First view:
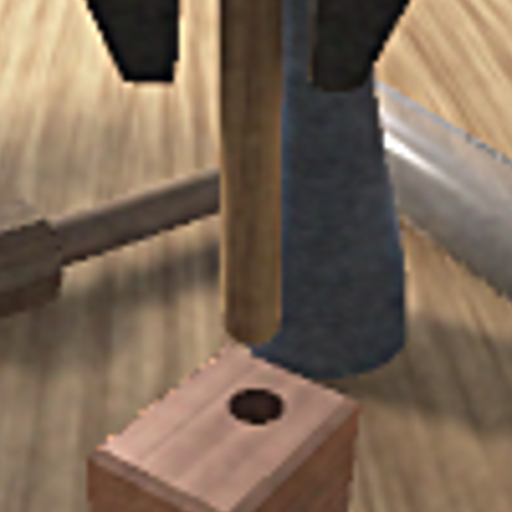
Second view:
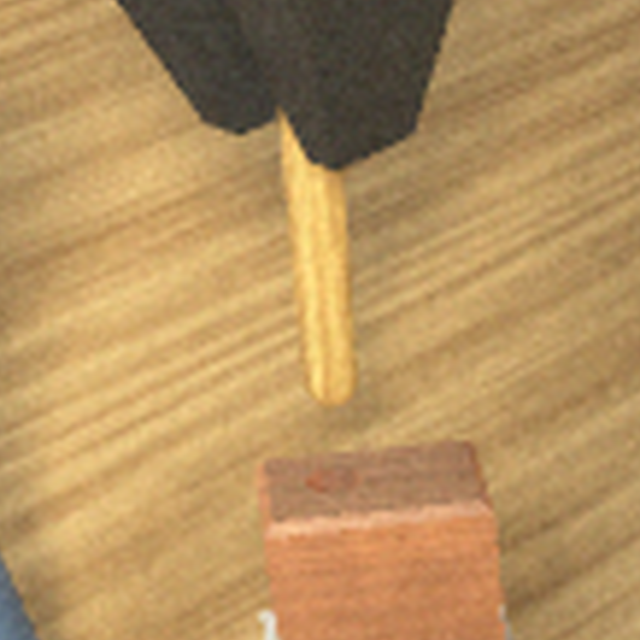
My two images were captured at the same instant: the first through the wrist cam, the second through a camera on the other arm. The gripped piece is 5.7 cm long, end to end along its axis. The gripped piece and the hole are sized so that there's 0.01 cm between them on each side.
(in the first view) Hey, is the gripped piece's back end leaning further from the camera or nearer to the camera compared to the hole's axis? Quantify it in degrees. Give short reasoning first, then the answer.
If it were straight, the gripped piece would be seen about 54° from end-on
It's seen about 53° from end-on
Its back end leans 54 - 53 = 1° nearer to the camera, so its tip points further from the camera
Answer: nearer, 1 deg

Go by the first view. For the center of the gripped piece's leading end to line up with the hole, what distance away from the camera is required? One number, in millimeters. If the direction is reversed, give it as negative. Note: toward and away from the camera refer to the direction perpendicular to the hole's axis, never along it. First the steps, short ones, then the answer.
The first view: tip at (251, 340), hole at (256, 406)
The second view: tip at (332, 403), hole at (333, 480)
Let g be the gap along the axis, d the offset away from the first view's camera, and s the offset to the right in the first view
s ≈ -1.0 mm
In the first view it looks 7.3 mm out along the axis: 0.77 g + 0.64 d = 7.3
In the second view it looks 8.7 mm out along the axis: 0.9 g - 0.24 d + 0.36 s = 8.7
Solving: g = 9.9 mm, d = -0.5 mm
Answer: 0.5

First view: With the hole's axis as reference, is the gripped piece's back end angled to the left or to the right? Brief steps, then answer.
Tip at (251, 340)
30 mm back along its center line: (250, 94)
If it were straight, that would be at (262, 93)
The difference has a component of 11.6 px to the left
At about 10.18 px/mm, that's 11.6 / 10.18 = 1.1 mm
Its back end leans asin(1.1 / 30) = 2° that way, so its tip points to the right
Answer: left

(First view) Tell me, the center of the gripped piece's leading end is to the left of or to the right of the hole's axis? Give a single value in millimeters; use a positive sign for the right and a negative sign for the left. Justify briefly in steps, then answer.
Tip at (251, 340), hole at (256, 406)
Gap along the axis ≈ 9.9 mm
Pushed straight in, it lands at (247, 408)
Its miss has a component of 8.5 px to the left
Scale that way ≈ 8.74 px/mm
Offset = 8.5 / 8.74 = 1.0 mm
Answer: -1.0

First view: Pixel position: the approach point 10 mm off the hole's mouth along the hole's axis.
(260, 337)

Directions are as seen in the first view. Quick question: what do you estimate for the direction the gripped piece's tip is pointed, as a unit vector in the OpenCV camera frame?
[0.00, 0.94, 0.35]

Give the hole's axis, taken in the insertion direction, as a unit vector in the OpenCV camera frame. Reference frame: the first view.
[-0.04, 0.94, 0.34]

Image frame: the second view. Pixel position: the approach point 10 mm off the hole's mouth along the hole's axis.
(323, 401)

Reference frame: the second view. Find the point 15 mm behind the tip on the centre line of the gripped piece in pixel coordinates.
(322, 280)

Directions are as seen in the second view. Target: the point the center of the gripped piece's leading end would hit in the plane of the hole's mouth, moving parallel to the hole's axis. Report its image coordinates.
(341, 481)
